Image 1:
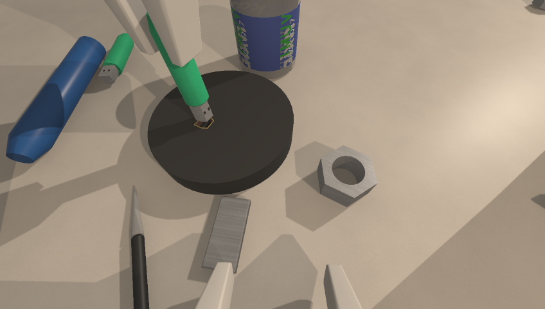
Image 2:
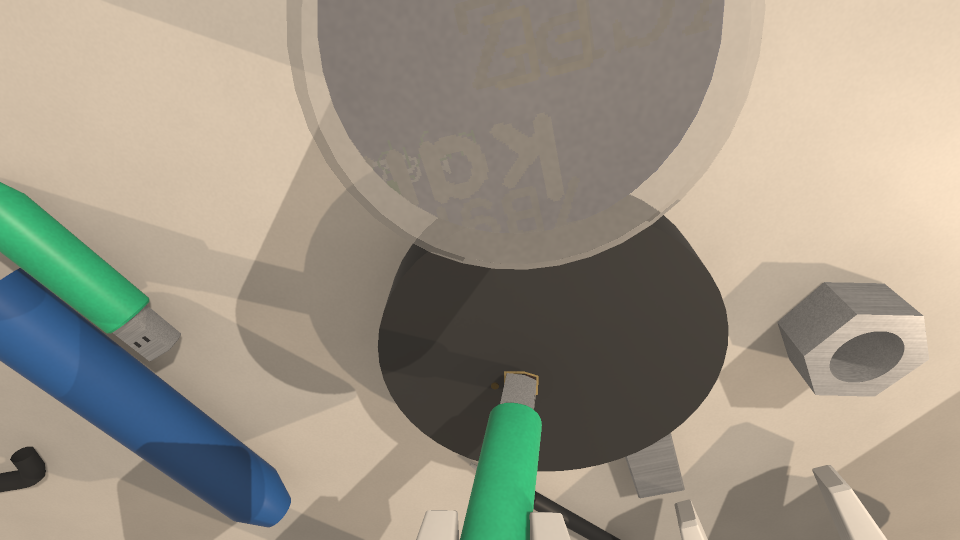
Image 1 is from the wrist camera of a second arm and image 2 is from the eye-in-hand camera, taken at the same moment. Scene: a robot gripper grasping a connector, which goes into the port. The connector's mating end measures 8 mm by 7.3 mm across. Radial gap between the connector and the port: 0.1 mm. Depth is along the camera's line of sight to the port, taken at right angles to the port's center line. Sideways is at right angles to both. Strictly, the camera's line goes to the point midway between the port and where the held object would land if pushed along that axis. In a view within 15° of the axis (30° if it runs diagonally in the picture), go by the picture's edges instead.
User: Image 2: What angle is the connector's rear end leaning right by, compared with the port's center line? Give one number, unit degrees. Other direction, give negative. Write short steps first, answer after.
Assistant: Tip at (521, 386)
30 mm back along its center line: (503, 488)
If it were straight, that would be at (527, 499)
The difference has a component of 23.1 px left
At about 5.15 px/mm, that's 23.1 / 5.15 = 4.5 mm
Its rear end leans asin(4.5 / 30) = 9° that way, so its tip points right
Final answer: -9

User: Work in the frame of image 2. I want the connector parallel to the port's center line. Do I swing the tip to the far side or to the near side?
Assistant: near side

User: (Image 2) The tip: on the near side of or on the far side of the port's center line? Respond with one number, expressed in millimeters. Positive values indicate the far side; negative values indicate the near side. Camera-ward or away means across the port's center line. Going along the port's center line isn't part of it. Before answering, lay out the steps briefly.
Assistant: Image 2: tip at (521, 386), port at (521, 385)
Image 1: tip at (205, 117), port at (204, 121)
Let g be the gap along the axis, d the offset away from image 2's camera, and s the offset to the right in image 2
s ≈ 0.0 mm
In image 2 it looks 0.4 mm out along the axis: 0.71 g + 0.7 d = 0.4
In image 1 it looks 2.3 mm out along the axis: 0.69 g - 0.47 d - 0.56 s = 2.3
Solving: g = 2.2 mm, d = -1.7 mm
Final answer: -1.7

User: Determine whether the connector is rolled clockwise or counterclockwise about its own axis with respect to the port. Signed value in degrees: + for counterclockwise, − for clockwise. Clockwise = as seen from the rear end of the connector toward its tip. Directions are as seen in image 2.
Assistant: -1
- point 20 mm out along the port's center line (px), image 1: (193, 95)
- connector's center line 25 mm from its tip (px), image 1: (187, 77)
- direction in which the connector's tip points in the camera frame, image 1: [0.12, 0.64, 0.76]
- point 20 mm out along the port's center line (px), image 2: (524, 452)
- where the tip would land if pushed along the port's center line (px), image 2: (520, 380)
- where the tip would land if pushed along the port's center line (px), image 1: (206, 119)

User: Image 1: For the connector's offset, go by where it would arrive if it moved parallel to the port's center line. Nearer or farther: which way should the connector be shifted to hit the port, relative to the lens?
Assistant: Nearer

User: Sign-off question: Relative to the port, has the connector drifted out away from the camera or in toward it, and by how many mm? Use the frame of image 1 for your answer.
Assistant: Out away from the camera, 1.1 mm
